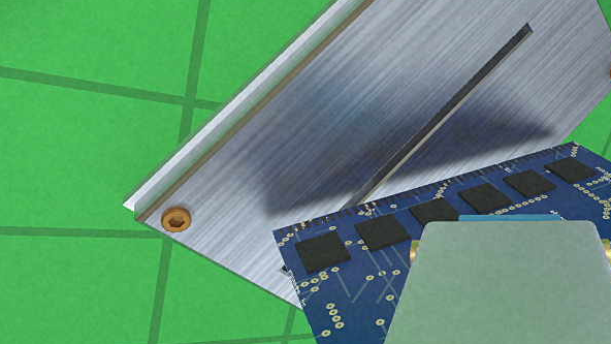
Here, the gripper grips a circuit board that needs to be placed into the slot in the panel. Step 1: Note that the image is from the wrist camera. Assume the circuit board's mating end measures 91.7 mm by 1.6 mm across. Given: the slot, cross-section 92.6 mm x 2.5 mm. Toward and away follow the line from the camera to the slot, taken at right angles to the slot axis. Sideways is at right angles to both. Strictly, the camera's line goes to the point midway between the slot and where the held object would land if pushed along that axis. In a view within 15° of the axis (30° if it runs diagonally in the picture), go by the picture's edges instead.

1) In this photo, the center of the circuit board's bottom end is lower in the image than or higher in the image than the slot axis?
Lower
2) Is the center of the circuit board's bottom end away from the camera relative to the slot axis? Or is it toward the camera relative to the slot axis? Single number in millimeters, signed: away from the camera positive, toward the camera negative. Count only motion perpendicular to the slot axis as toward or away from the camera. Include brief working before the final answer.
Leading end at [443, 181], slot at [410, 147]
Gap along the axis ≈ 4.0 mm
Pushed straight in, it lands at [437, 176]
Its miss has a component of 38.9 px away from the camera
Scale that way ≈ 3.02 px/mm
Offset = 38.9 / 3.02 = 12.9 mm
Answer: +12.9
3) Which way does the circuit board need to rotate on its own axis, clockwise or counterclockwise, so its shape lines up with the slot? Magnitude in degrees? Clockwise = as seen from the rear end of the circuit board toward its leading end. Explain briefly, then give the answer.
Across its leading end, its midline runs from [282, 230] to [566, 144]
Matched to the slot, that would run from [331, 295] to [549, 73]
So it's rolled about 34° clockwise
Answer: Counterclockwise, 34°
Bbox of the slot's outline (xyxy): [286, 28, 527, 270]
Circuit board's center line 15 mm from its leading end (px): [469, 205]
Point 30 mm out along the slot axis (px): [463, 194]
